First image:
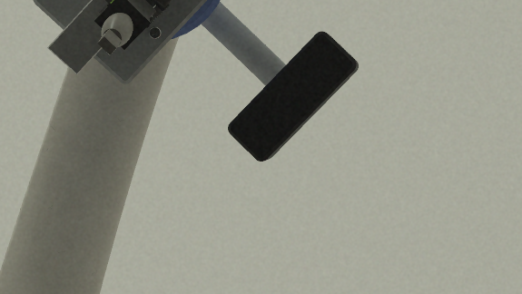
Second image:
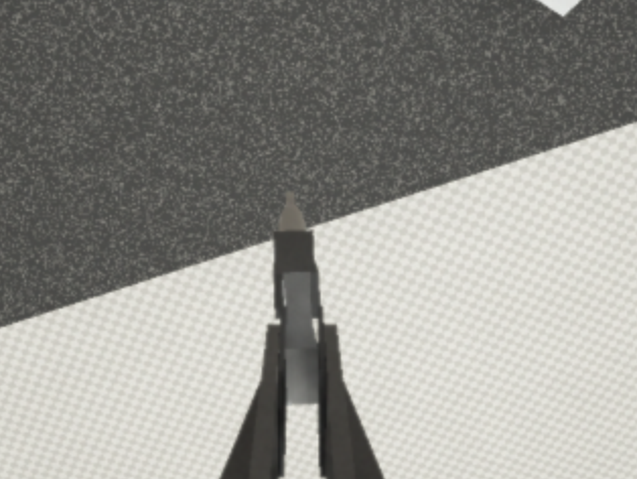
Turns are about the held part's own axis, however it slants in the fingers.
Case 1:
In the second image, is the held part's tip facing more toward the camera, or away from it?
away
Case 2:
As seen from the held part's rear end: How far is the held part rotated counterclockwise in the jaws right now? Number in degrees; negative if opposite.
1
